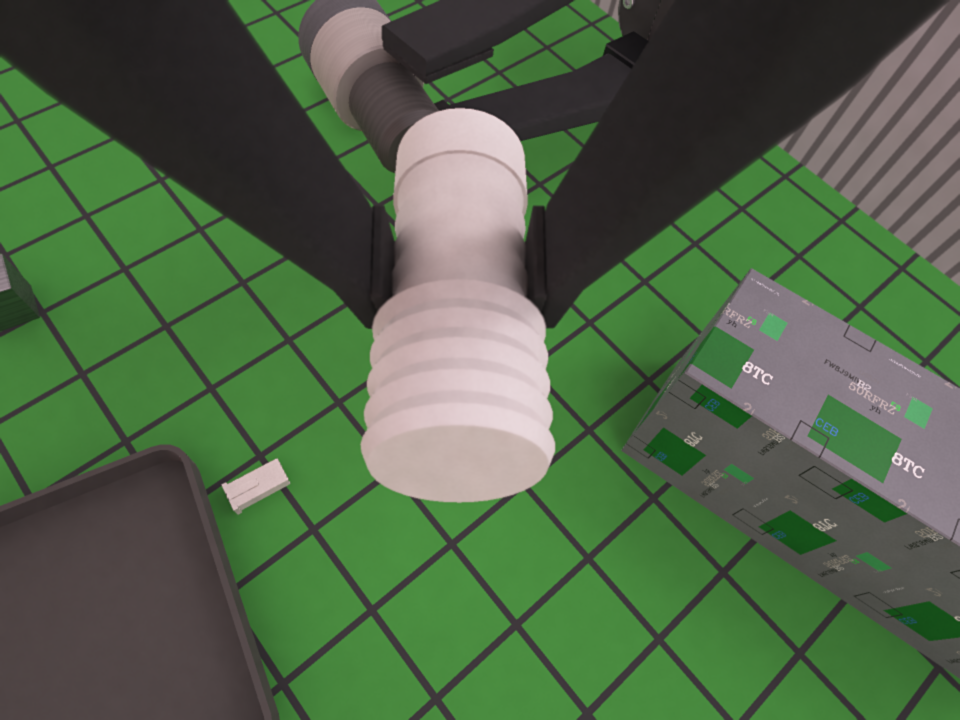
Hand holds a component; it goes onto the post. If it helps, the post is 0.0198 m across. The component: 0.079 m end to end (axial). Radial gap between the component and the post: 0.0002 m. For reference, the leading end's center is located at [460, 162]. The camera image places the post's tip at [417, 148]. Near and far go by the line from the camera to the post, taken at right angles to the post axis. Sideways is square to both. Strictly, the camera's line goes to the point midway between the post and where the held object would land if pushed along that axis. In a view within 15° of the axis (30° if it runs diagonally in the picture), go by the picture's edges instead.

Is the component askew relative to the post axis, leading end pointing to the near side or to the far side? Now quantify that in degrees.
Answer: 15 deg to the far side
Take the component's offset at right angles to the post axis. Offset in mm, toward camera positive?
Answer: 4 mm
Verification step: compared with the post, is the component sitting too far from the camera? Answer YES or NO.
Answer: NO
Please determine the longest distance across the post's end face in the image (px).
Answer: 62
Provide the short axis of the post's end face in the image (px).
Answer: 44
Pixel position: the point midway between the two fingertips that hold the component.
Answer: [460, 289]
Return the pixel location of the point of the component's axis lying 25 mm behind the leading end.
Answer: [460, 239]
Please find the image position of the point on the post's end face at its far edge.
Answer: [429, 165]
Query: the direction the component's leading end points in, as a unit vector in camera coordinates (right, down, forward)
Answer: [-0.01, -0.83, 0.56]
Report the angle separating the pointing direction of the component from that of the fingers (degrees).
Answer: 68
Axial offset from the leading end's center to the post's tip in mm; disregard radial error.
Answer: 16 mm
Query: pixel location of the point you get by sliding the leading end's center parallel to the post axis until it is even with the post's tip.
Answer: [432, 121]
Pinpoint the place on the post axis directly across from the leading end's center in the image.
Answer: [444, 189]
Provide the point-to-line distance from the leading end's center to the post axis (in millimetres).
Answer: 8
